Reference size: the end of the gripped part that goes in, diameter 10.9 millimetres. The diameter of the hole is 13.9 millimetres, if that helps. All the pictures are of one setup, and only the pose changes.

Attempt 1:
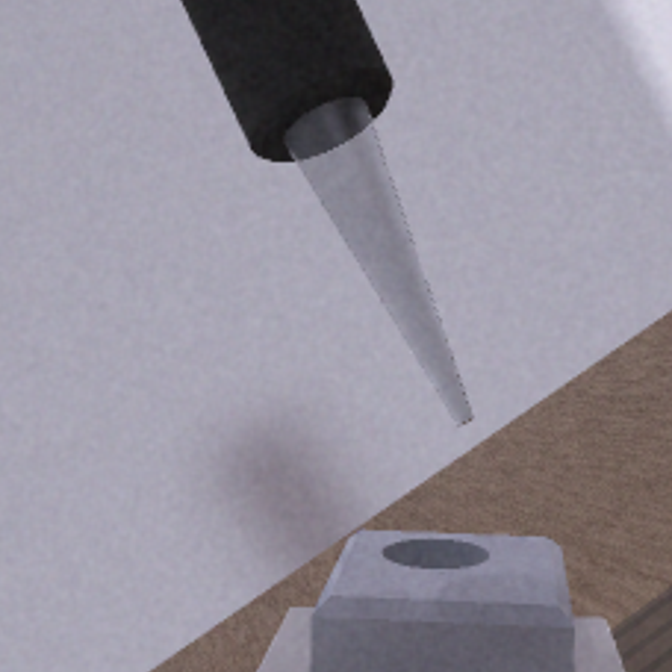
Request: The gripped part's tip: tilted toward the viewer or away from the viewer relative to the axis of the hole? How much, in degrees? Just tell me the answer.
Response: 16 degrees toward
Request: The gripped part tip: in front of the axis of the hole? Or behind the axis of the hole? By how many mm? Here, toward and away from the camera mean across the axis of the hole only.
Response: 5.1 mm in front
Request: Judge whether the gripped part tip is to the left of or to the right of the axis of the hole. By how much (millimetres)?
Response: 3.3 mm right
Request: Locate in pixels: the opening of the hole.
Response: [435, 553]
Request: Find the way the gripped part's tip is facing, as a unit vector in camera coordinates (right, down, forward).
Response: [0.43, 0.90, 0.02]
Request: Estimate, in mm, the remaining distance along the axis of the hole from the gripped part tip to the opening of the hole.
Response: 17.9 mm

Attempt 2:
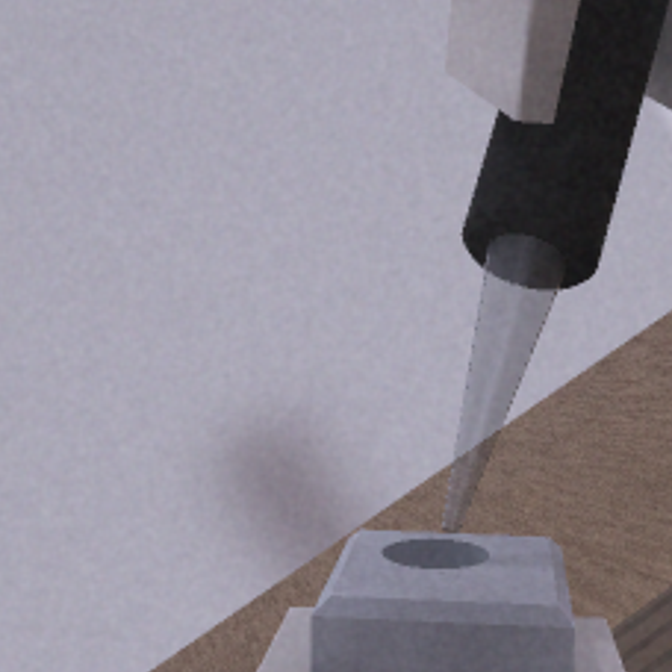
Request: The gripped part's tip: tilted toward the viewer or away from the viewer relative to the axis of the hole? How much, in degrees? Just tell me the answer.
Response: 30 degrees toward
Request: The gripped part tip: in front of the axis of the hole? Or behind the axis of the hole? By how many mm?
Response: 2.0 mm in front
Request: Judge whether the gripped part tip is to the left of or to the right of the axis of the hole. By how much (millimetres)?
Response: 1.7 mm right
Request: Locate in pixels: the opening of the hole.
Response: [435, 553]
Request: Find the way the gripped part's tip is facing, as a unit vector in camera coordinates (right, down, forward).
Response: [-0.27, 0.94, -0.20]
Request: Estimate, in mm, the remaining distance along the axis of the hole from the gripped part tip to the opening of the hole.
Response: 3.6 mm

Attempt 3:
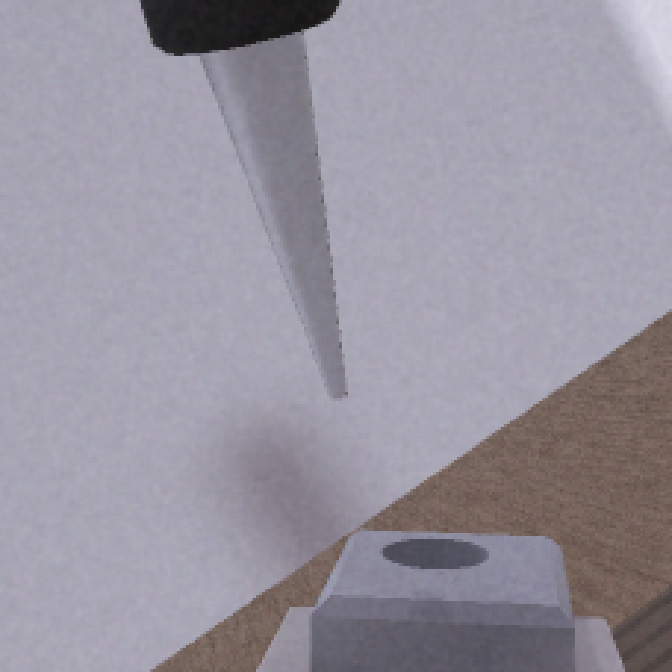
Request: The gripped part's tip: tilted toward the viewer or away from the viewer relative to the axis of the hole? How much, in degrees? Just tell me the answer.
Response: 16 degrees away
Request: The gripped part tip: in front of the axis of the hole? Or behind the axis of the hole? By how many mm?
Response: 6.1 mm in front
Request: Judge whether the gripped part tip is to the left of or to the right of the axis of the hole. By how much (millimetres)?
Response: 12.2 mm left
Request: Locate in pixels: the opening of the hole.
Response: [435, 553]
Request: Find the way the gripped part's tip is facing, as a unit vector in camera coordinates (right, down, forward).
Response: [0.18, 0.81, 0.56]
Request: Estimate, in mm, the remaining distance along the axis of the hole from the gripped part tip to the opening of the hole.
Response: 21.0 mm

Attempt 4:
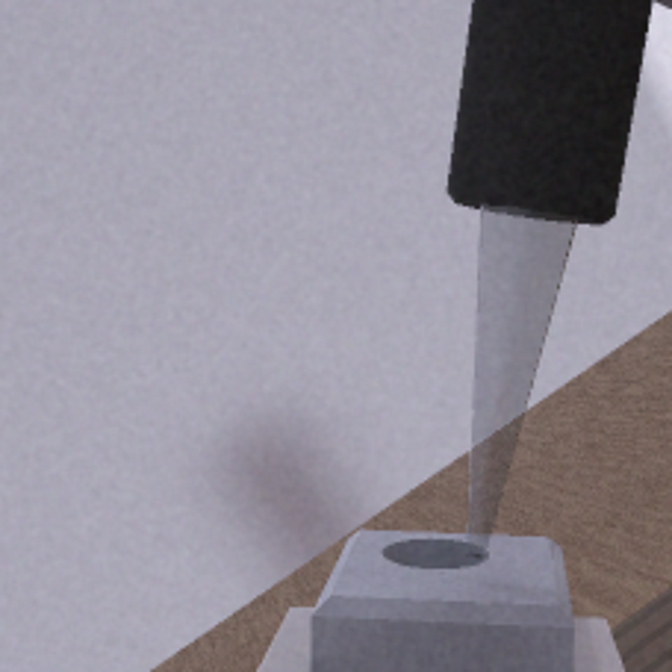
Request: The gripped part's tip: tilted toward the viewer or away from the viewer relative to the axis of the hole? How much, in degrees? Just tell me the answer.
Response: 3 degrees toward
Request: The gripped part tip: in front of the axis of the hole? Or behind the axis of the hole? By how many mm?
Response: 10.5 mm in front
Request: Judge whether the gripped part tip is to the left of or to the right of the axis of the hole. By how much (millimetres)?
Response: 5.0 mm right
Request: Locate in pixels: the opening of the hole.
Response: [435, 553]
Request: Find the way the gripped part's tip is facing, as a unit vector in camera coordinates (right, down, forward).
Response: [-0.14, 0.95, 0.26]
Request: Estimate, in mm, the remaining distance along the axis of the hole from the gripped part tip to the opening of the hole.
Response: 3.0 mm
